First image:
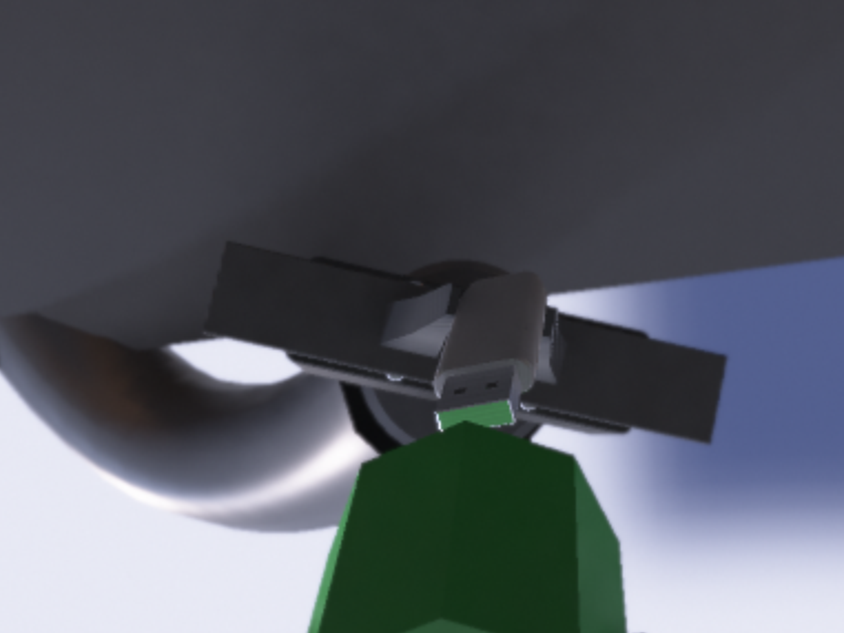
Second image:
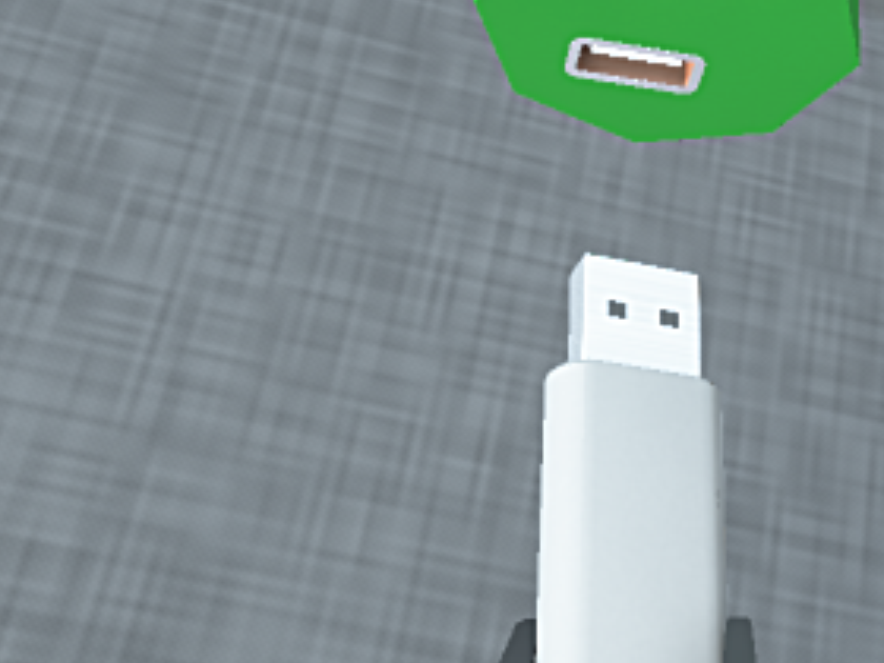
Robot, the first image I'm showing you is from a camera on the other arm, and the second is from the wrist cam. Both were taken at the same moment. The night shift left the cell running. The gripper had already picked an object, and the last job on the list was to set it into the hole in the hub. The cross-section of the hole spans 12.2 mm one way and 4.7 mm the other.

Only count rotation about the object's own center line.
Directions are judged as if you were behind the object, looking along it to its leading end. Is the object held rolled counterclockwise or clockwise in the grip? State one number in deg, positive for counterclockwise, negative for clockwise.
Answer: -27
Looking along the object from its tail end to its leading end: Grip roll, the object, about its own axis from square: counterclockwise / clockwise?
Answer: clockwise
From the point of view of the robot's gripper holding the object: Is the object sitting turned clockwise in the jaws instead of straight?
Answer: yes
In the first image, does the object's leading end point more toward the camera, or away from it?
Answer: toward
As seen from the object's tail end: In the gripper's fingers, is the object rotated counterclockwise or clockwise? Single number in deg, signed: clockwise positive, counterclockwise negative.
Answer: 27
